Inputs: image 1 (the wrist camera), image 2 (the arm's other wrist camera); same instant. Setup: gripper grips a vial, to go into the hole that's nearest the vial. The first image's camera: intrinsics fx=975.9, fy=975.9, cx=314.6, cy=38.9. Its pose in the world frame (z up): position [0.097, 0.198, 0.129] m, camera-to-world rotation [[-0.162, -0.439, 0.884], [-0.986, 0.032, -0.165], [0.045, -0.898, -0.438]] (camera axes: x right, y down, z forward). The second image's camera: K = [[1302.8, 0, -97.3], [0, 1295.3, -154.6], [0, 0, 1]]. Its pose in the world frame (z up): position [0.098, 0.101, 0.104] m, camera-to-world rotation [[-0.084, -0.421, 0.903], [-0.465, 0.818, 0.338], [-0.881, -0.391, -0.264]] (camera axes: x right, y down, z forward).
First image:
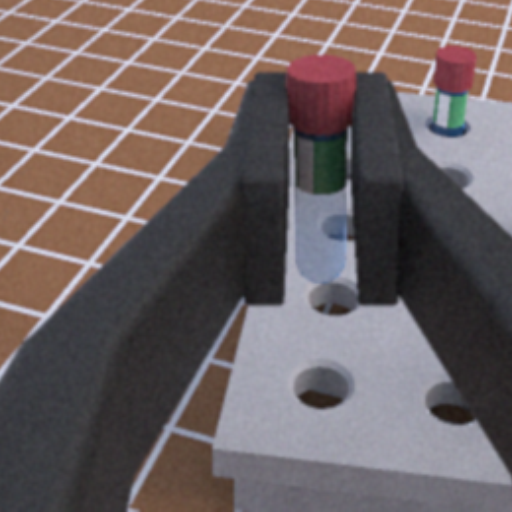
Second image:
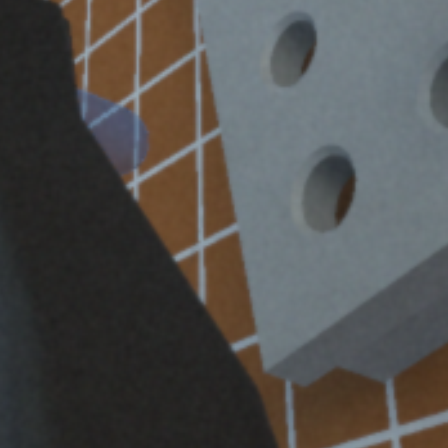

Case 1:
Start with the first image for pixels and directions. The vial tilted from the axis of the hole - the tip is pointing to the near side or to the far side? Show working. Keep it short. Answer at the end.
If it were straight, the vial would be seen about 50° from end-on
It's seen about 53° from end-on
Its rear end leans 53 - 50 = 3° to the far side, so its tip points to the near side
Answer: near side
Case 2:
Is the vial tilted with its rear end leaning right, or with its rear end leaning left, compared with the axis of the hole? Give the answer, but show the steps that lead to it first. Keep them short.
Tip at [320, 278]
30 mm back along its center line: [320, 119]
If it were straight, that would be at [329, 124]
The difference has a component of 9.1 px left
At about 6.47 px/mm, that's 9.1 / 6.47 = 1.4 mm
Its rear end leans asin(1.4 / 30) = 3° that way, so its tip points right
Answer: left
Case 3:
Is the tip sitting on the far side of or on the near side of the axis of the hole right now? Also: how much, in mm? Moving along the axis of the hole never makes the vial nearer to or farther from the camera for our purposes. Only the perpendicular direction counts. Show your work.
The first image: tip at [320, 278], hole at [321, 383]
The second image: tip at [142, 151], hole at [322, 190]
Let g be the gap along the axis, d the offset away from the first image's camera, and s the offset to the right in the first image
s ≈ -1.3 mm
In the first image it looks 16.5 mm out along the axis: 0.7 g + 0.71 d = 16.5
In the second image it looks 3.7 mm across the axis (down is positive): -0.65 d - 0.76 s = 3.7
Solving: g = 27.8 mm, d = -4.2 mm
Answer: 4.2 mm to the near side
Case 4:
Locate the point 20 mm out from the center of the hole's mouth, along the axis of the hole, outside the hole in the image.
[326, 298]
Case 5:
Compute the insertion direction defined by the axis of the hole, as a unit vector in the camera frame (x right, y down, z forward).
[-0.04, 0.90, 0.44]
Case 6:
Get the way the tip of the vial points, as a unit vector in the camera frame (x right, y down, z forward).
[0.00, 0.92, 0.39]
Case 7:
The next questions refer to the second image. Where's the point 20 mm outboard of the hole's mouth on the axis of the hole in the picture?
[195, 139]
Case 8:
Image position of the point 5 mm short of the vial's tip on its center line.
[107, 137]
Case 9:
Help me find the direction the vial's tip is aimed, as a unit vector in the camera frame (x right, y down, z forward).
[0.90, 0.39, 0.20]
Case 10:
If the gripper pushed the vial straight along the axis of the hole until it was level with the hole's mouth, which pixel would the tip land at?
[324, 222]
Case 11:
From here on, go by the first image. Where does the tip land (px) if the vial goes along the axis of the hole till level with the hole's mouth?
[313, 400]
